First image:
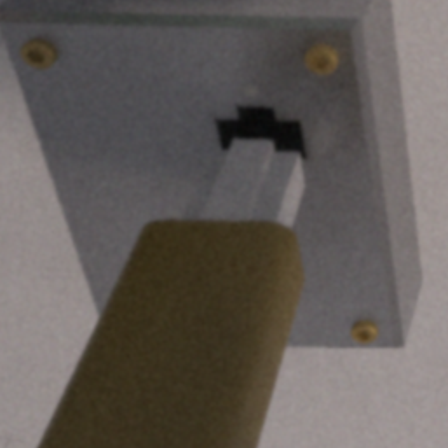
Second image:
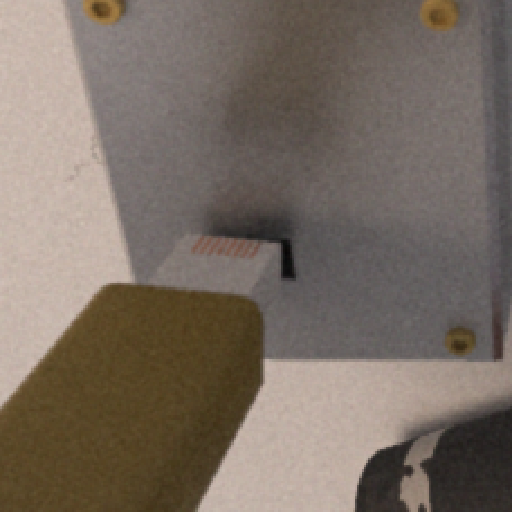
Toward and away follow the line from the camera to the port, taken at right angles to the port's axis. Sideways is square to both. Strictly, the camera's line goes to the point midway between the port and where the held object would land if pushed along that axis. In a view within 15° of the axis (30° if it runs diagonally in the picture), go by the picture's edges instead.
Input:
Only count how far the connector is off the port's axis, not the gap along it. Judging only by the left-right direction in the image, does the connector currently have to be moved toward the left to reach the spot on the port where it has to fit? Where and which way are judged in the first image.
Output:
Yes
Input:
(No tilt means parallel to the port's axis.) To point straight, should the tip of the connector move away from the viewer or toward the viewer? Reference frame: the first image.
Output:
away
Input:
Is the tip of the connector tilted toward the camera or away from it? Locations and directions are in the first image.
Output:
toward
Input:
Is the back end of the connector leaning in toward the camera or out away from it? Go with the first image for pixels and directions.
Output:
away
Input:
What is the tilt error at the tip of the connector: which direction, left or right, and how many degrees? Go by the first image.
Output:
Left, 7.3°
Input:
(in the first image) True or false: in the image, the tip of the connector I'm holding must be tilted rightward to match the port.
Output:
True
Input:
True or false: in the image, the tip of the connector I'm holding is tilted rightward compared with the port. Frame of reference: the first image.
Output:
False
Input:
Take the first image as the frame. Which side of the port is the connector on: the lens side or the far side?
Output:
the far side
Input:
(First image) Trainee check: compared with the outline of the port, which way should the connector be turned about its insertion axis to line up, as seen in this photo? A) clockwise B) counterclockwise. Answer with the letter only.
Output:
B
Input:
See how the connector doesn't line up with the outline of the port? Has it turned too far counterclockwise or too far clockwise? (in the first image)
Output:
clockwise
